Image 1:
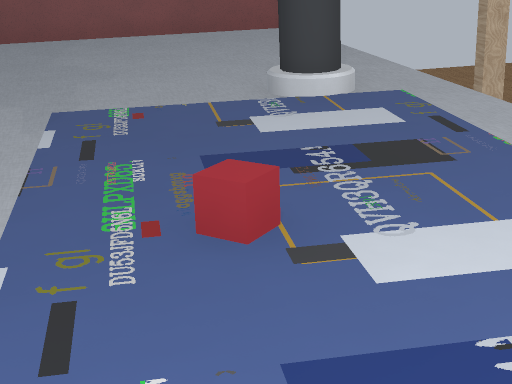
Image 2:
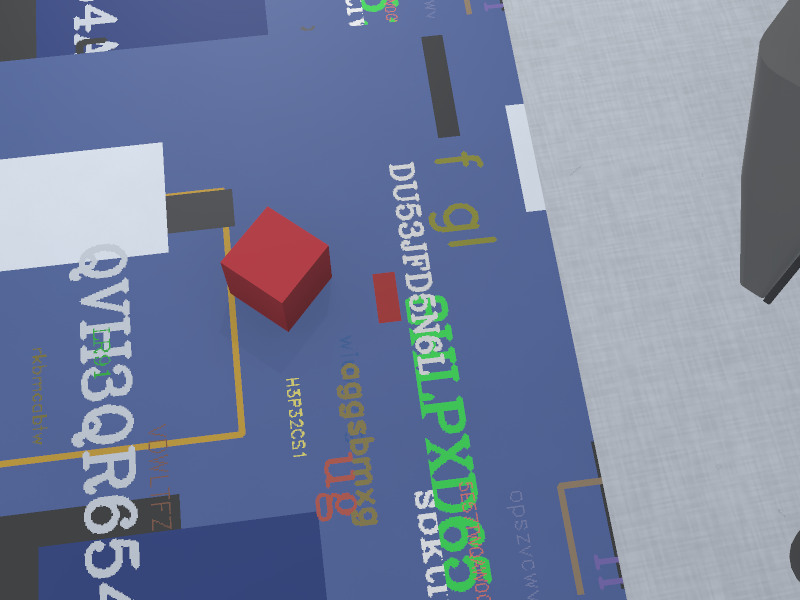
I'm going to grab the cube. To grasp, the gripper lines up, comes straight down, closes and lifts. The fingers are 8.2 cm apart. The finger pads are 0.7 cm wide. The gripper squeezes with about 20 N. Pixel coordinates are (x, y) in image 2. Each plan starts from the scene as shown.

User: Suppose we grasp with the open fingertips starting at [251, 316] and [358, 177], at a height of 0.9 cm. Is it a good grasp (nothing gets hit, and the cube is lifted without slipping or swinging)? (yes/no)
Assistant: yes

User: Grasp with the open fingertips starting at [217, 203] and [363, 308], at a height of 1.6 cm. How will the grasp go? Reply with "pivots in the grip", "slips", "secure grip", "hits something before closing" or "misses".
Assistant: secure grip

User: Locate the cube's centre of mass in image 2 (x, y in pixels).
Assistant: [278, 269]

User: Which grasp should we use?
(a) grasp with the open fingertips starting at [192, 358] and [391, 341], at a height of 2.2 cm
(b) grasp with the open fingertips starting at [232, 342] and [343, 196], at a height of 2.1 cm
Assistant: (b)

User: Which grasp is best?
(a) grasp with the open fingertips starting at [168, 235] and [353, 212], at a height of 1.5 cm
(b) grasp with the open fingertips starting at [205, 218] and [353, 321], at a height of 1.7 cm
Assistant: (b)

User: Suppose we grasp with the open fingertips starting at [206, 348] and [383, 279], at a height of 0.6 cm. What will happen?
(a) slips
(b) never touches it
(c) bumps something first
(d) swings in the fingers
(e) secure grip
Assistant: a

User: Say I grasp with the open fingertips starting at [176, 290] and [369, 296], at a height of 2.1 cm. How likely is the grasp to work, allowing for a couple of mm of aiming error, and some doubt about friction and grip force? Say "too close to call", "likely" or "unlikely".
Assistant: unlikely

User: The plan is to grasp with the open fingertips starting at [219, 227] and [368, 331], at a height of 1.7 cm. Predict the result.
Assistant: It's held firmly, and lifts cleanly.

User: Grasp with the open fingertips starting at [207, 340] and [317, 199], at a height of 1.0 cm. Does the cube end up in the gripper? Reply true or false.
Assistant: true
